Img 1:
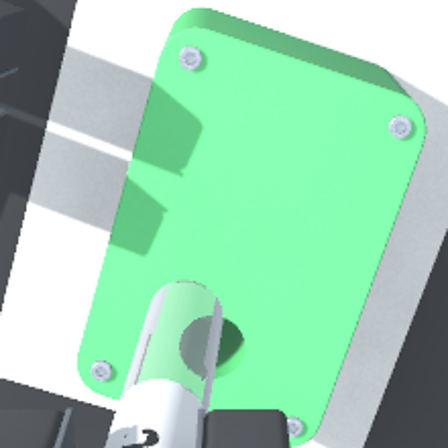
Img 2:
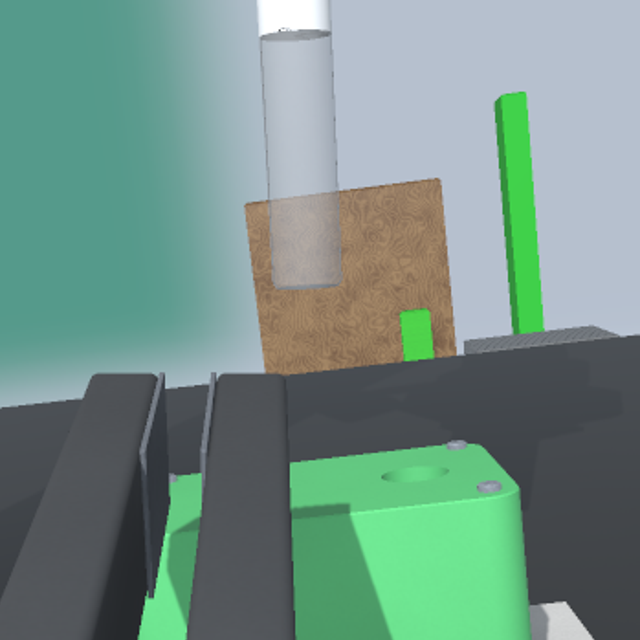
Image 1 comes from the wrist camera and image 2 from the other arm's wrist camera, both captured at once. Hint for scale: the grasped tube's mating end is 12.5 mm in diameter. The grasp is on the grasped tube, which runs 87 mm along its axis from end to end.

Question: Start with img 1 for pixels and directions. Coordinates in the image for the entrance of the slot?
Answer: [212, 347]

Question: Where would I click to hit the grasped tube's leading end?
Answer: [186, 314]

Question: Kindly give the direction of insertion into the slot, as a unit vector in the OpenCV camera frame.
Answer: [0.00, -0.43, 0.90]

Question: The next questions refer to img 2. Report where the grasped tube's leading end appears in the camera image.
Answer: [307, 286]

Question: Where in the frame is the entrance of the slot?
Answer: [414, 474]

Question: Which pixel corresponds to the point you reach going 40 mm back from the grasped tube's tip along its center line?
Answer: [296, 53]

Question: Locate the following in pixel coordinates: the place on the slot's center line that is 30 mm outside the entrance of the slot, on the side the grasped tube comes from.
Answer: [399, 320]

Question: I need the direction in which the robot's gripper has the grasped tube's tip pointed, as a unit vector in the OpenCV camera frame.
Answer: [0.06, 0.97, 0.23]

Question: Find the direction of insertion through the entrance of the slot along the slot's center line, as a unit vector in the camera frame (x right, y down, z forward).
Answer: [0.12, 0.97, 0.19]

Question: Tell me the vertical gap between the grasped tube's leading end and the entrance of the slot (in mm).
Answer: 38.8 mm

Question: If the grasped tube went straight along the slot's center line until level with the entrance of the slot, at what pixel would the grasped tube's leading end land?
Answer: [331, 494]

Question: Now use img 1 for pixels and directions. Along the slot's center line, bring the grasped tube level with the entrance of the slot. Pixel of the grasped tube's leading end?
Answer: [192, 255]

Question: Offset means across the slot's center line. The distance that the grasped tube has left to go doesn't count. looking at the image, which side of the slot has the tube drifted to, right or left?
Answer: left

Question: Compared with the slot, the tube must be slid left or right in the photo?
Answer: Right

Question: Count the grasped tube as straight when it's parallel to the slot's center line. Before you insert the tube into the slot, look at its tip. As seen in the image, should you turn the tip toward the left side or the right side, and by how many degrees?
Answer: The left side, 3 degrees

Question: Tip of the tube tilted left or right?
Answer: Right

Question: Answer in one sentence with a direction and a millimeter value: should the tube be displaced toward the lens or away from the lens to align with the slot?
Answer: It should be displaced 18.2 mm away from the lens.

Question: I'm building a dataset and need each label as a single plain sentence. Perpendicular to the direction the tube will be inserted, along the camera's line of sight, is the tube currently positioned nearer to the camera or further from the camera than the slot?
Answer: It is positioned nearer to the camera.

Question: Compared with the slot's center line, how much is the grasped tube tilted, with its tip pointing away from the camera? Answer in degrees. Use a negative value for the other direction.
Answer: -3

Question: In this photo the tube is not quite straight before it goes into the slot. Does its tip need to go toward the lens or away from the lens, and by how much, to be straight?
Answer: Away from the lens, 3°

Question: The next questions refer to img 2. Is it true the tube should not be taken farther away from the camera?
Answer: No

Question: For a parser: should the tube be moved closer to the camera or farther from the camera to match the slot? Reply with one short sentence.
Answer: It should be moved farther from the camera.
